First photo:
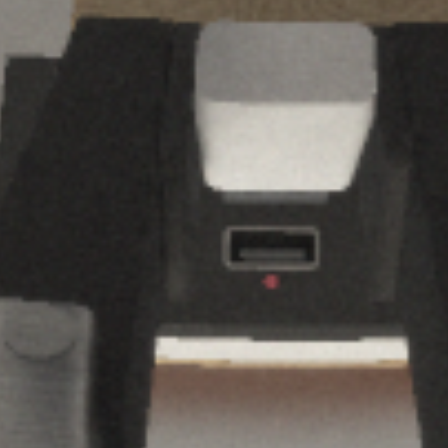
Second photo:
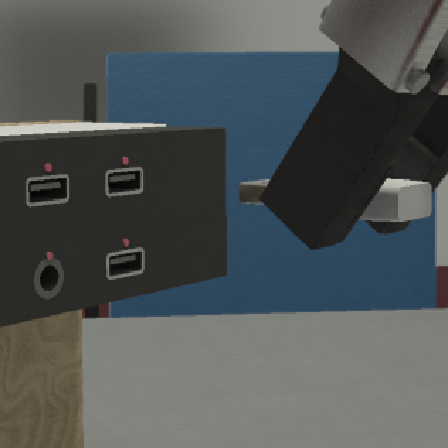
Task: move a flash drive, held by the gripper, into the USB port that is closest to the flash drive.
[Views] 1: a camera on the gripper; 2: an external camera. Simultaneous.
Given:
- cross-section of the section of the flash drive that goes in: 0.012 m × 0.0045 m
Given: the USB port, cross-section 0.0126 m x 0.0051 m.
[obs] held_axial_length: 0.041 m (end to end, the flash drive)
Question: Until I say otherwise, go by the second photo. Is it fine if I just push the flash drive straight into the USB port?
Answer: Yes. It's lined up and straight, so guide it straight in.
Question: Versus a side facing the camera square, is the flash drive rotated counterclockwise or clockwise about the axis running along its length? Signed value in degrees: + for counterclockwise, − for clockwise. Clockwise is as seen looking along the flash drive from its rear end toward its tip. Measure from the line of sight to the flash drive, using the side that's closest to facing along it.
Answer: +7
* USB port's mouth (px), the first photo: (271, 247)
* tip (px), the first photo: (275, 184)
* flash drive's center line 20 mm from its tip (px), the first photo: (279, 136)
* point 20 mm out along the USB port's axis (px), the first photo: (273, 220)
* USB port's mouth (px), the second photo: (124, 181)
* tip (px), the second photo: (253, 190)
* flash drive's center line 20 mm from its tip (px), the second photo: (327, 195)
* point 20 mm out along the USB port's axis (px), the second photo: (186, 185)
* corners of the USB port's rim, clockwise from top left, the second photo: (107, 173), (140, 170), (141, 189), (108, 193)
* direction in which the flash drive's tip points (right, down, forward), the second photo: [-0.76, -0.01, 0.65]
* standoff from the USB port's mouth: 39.8 mm
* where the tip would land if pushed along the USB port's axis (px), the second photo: (124, 182)
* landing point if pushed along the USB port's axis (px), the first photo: (271, 247)
